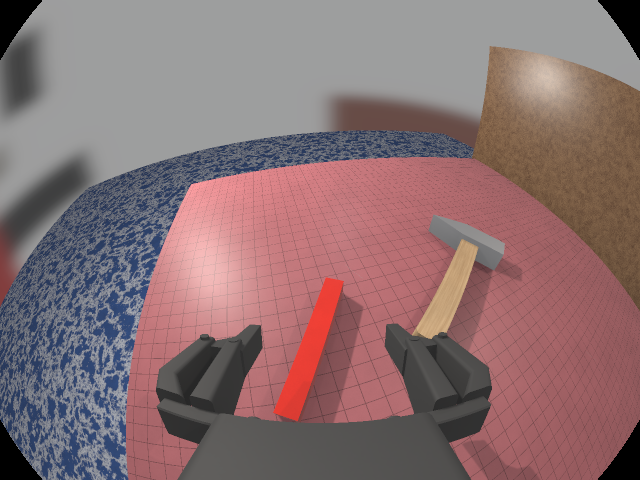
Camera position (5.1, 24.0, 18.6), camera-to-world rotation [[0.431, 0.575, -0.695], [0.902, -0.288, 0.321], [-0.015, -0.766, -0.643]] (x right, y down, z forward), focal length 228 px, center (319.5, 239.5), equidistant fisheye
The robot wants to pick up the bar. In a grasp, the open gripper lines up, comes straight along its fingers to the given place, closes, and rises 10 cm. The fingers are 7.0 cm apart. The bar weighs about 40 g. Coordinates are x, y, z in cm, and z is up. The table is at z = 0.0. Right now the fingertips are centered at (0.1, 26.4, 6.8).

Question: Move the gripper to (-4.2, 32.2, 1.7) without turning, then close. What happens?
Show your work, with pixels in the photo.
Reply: Open fingertips: (322, 298) and (397, 296)
Their height above the table: 1.7 cm
Way in: a finger hits the bar at (315, 310).
Answer: A finger hits the bar on the way in.

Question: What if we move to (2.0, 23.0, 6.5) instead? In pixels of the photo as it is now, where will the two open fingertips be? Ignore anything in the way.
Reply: (217, 385) and (349, 393)

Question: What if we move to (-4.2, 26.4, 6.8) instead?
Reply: (244, 284) and (348, 285)

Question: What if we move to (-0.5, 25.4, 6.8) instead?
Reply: (243, 333) and (365, 335)

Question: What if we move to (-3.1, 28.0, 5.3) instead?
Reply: (274, 300) and (373, 300)

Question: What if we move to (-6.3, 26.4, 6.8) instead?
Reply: (239, 264) and (333, 264)

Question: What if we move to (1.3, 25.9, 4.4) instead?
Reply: (270, 370) and (381, 369)

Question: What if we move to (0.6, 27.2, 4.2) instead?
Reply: (284, 354) and (390, 352)

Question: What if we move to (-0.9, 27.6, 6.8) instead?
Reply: (275, 316) and (392, 314)
